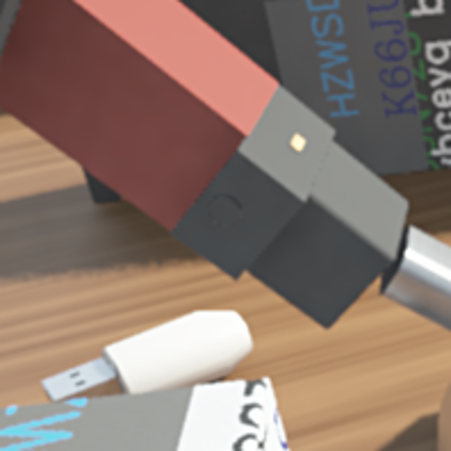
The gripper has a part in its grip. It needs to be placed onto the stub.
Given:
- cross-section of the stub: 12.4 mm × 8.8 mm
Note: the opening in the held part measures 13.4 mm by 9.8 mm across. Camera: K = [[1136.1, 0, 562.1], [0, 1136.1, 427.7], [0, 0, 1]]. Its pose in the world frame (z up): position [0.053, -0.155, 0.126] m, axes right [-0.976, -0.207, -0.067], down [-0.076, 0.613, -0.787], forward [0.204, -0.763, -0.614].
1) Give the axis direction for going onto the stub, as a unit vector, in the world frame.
[-0.76, -0.21, -0.61]
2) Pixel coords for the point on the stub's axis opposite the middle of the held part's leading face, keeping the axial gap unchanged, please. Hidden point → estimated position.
x=377, y=251
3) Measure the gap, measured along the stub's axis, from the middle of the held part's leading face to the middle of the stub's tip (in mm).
2.7
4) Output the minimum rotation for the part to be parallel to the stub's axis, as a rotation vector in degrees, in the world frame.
[-5, 9, 3]
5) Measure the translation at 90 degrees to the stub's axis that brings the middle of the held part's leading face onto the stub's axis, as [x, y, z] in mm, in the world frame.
[-1.6, -0.5, 2.2]
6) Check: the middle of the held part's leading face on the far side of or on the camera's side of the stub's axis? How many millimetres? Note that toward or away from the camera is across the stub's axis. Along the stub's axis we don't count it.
1.2 mm to the far side
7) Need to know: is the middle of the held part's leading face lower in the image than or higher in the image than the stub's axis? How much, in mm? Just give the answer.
2.4 mm lower
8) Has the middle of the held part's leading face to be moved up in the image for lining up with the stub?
yes
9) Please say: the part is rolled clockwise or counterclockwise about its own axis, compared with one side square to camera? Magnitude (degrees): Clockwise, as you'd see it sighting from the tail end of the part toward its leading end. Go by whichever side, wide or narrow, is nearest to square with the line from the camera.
26° clockwise
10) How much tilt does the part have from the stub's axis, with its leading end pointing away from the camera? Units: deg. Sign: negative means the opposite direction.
1
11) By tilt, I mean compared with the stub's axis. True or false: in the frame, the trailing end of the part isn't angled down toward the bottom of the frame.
True
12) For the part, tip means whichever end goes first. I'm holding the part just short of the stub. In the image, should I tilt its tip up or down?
Up
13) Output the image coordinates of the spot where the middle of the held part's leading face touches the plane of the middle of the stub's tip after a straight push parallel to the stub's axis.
x=385, y=273
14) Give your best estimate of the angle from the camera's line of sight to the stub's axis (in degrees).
79
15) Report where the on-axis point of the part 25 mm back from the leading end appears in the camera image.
x=226, y=155
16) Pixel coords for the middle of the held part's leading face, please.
x=369, y=265
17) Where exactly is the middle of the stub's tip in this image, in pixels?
x=394, y=260
